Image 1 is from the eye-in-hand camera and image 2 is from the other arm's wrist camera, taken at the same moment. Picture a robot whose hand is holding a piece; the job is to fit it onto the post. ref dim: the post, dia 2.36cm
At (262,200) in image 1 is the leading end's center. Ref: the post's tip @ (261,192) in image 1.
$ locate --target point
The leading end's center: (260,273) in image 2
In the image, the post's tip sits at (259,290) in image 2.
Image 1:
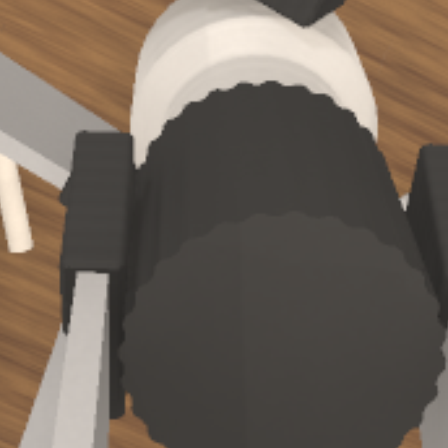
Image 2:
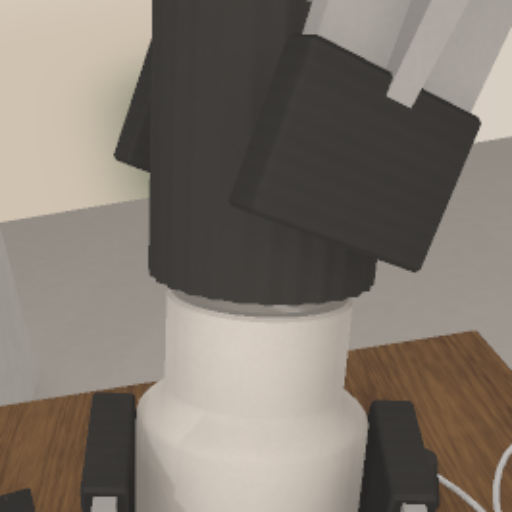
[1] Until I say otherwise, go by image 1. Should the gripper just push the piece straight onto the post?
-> Yes. It's lined up and straight, so guide it straight on.
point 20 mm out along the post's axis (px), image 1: (272,280)
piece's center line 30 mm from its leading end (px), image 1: (281,350)
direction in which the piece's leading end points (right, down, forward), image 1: [-0.01, -0.38, 0.92]
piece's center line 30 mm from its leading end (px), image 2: (277,15)
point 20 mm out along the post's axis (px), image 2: (270,127)
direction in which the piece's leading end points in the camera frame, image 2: [-0.04, 0.92, 0.38]
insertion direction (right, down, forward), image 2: [-0.04, 0.92, 0.38]
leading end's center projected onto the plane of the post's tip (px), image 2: (259,290)
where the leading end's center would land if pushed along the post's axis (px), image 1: (261,192)
